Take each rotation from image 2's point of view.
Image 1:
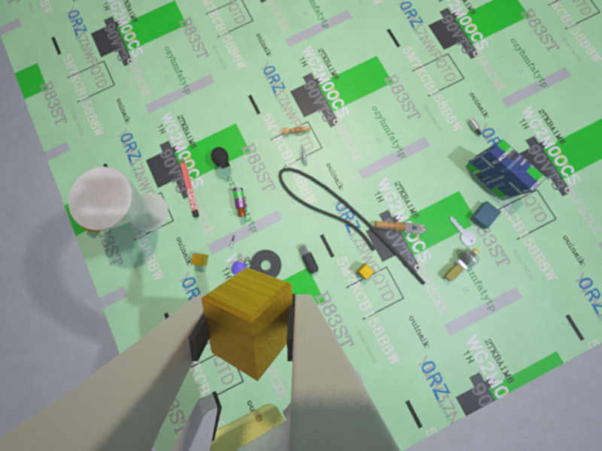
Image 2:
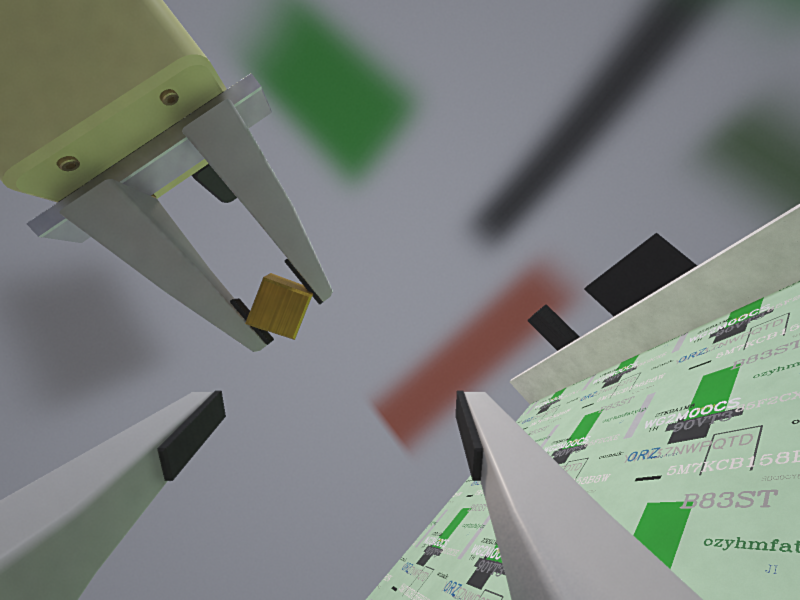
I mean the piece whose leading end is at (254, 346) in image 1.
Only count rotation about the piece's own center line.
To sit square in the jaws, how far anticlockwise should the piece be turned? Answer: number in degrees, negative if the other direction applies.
-31

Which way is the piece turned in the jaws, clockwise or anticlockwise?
Anticlockwise
